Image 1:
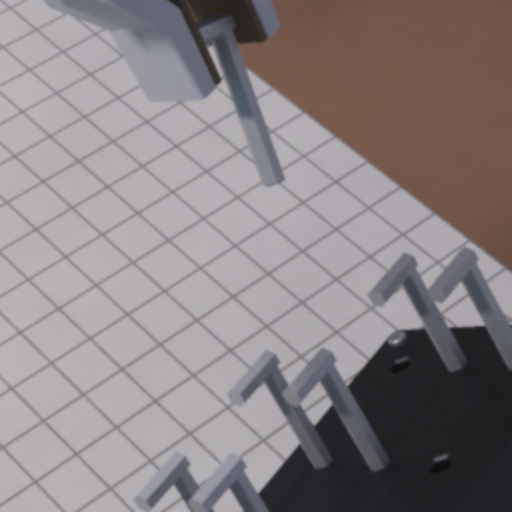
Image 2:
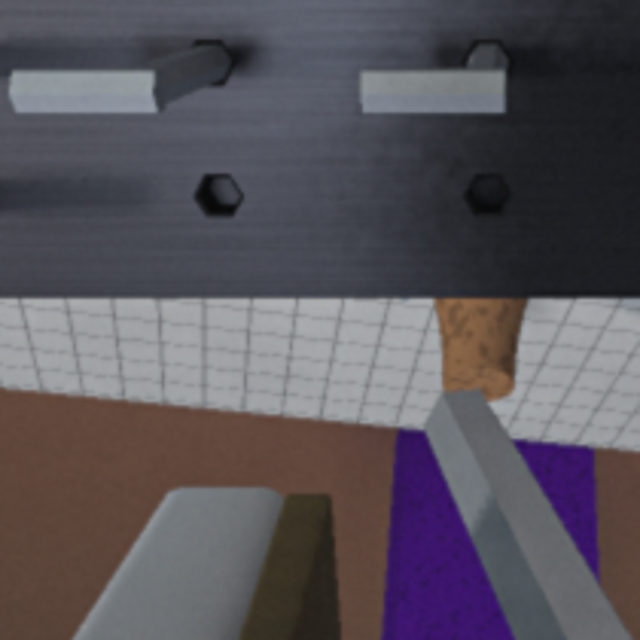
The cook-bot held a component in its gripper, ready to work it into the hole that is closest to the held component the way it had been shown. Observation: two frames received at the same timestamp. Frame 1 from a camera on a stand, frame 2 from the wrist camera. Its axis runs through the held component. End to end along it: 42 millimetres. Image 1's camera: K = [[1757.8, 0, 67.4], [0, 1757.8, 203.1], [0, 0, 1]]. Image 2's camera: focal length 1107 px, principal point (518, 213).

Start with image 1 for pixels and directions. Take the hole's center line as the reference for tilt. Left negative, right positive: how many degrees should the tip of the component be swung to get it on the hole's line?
10°

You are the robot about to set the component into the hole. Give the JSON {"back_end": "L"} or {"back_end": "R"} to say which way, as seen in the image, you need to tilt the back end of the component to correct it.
{"back_end": "L"}

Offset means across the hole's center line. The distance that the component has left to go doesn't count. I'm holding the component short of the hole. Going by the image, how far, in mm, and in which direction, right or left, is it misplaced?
1.1 mm, left

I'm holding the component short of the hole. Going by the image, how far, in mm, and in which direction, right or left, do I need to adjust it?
1.1 mm, right

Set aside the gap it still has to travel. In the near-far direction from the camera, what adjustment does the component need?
Move it nearer the camera.

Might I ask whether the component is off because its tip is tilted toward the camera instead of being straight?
Yes
